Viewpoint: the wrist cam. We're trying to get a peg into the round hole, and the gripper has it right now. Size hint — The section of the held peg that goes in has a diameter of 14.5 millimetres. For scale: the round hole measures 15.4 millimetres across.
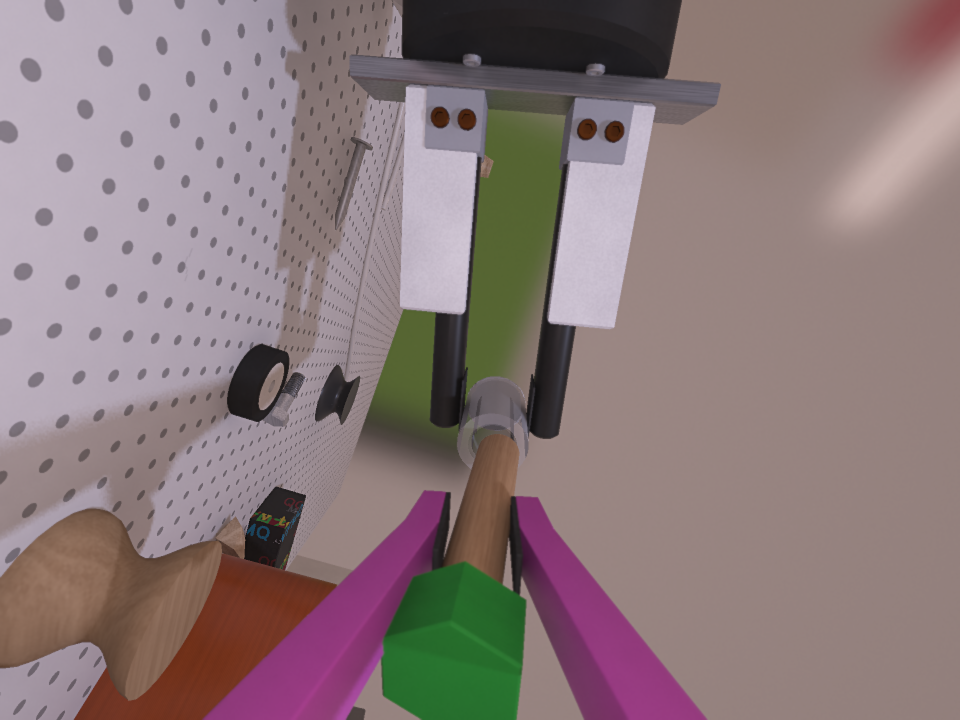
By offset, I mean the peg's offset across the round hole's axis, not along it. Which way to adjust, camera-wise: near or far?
Near.

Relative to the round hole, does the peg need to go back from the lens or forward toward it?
Forward toward the lens, 1 mm.

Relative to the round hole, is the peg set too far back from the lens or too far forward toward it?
Too far back from the lens, 1 mm.

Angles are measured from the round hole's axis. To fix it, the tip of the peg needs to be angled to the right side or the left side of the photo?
It needs to be angled to the left side.

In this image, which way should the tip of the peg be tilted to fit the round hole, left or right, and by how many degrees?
Left, 5 degrees

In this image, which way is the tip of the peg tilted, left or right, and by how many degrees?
Right, 5 degrees

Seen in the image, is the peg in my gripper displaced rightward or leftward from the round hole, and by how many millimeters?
Rightward, 2 mm
